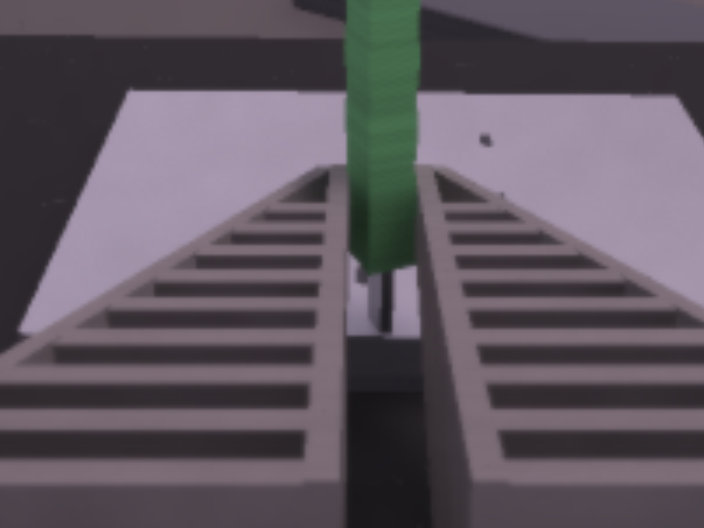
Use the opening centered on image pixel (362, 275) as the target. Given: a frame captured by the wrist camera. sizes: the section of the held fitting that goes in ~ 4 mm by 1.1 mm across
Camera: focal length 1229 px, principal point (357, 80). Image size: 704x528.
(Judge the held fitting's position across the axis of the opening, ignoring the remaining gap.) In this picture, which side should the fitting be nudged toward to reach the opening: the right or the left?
It should be nudged toward the left.
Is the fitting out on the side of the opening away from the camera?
No
